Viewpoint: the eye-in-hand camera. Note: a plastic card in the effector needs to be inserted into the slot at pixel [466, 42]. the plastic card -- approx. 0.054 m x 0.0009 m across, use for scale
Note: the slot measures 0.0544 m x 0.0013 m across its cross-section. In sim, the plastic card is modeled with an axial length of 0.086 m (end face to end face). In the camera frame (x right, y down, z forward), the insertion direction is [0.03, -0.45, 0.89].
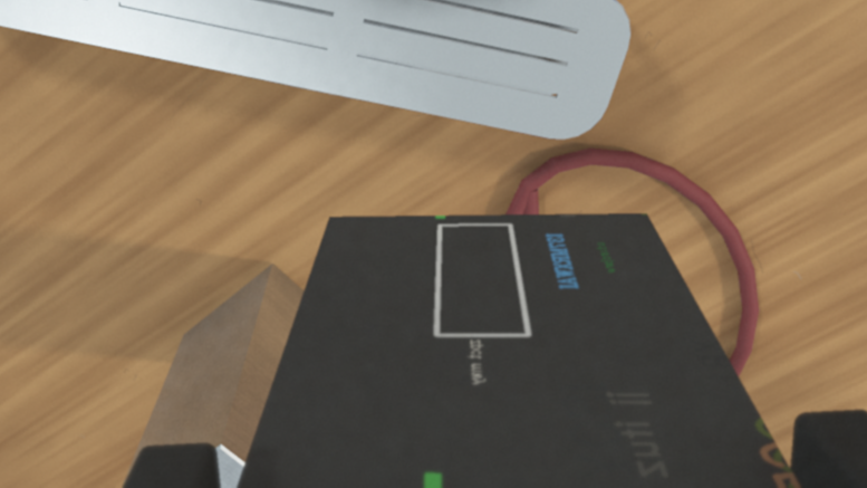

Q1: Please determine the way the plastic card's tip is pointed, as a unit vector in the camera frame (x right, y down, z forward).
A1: [0.07, -0.36, 0.93]
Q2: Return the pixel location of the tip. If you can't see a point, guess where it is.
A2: x=485, y=216
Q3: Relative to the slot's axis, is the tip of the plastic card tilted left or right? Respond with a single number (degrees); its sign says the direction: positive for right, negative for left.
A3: +1
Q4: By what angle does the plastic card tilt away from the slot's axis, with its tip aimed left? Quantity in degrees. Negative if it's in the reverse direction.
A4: -1
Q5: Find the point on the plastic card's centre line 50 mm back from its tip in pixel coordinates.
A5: x=502, y=389
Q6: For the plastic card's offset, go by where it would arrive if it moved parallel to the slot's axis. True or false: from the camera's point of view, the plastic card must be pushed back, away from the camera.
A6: False
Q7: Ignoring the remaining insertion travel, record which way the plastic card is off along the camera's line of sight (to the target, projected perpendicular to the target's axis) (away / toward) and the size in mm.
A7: Away, 4.8 mm
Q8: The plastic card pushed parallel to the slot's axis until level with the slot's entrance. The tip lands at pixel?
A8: x=461, y=62
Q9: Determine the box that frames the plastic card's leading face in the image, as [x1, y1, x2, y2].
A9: [337, 212, 638, 220]
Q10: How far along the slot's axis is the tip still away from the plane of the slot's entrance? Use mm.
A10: 83.3 mm
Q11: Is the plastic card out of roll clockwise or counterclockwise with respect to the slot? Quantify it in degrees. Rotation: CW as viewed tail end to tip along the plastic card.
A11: Counterclockwise, 14 degrees
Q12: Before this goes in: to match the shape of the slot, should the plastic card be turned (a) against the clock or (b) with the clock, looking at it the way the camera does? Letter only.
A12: b
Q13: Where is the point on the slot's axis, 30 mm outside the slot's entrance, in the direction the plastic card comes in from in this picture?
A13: x=473, y=82
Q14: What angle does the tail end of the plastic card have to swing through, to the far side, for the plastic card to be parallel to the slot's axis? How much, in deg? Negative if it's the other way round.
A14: +6
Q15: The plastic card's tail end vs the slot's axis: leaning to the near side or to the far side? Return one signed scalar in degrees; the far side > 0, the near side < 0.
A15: -6
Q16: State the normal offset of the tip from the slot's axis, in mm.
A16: 5.3 mm
